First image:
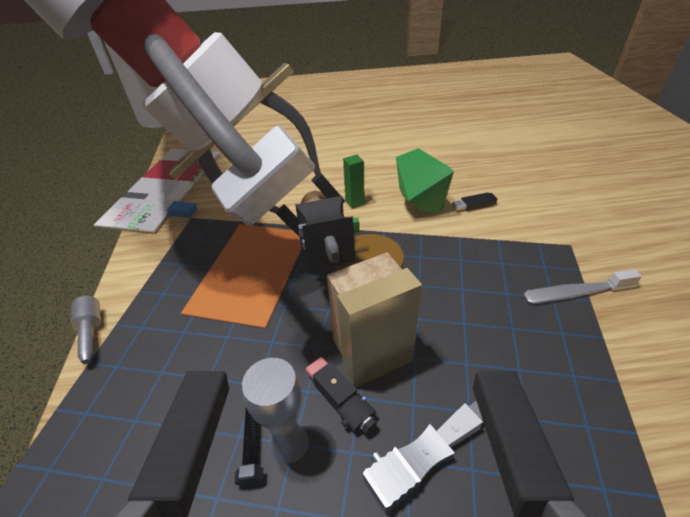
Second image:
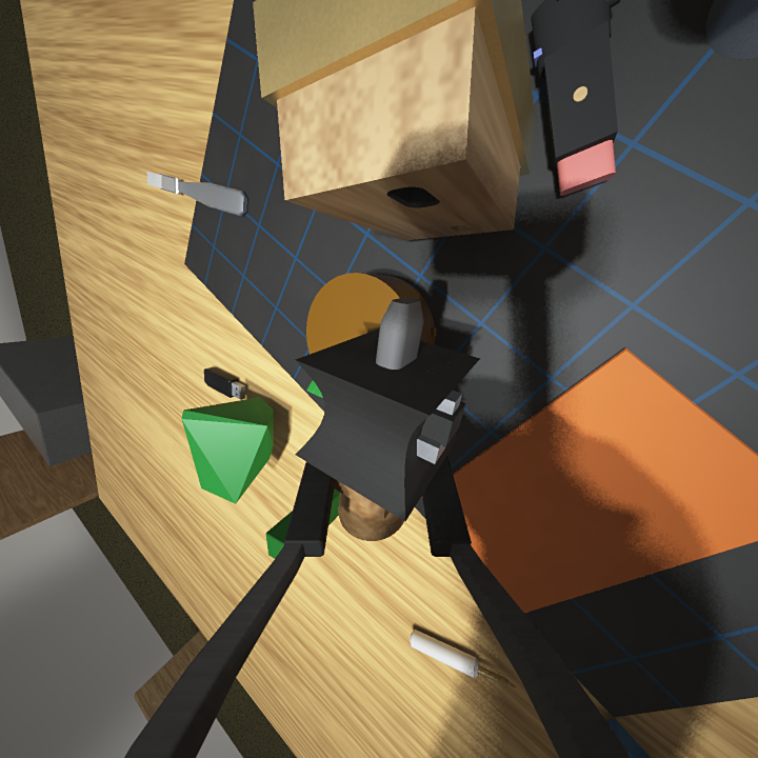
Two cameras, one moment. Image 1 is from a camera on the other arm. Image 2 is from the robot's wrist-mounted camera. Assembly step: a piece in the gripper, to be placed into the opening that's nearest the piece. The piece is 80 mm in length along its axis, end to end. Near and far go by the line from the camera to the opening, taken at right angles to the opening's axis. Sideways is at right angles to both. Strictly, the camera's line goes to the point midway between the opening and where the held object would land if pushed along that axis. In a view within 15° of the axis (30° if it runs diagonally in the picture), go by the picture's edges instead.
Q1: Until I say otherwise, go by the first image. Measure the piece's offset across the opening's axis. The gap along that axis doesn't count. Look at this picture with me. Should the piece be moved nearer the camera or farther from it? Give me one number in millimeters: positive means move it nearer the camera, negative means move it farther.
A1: -3.0 mm

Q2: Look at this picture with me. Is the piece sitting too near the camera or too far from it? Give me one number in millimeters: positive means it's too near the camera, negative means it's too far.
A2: +3.0 mm

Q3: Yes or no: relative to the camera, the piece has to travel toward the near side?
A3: No

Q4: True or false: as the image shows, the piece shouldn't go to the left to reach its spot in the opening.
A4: False

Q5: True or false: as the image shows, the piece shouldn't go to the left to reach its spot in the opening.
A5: False

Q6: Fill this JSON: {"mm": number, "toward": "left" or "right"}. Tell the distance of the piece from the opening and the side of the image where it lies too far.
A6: {"mm": 1.4, "toward": "right"}

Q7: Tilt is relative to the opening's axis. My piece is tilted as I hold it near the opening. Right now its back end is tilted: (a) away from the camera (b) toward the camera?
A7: a

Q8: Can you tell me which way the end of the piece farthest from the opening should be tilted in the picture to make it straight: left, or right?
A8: Left

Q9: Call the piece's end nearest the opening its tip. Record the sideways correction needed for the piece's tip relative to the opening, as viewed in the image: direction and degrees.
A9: Right, 8.6°

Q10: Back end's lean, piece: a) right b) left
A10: a
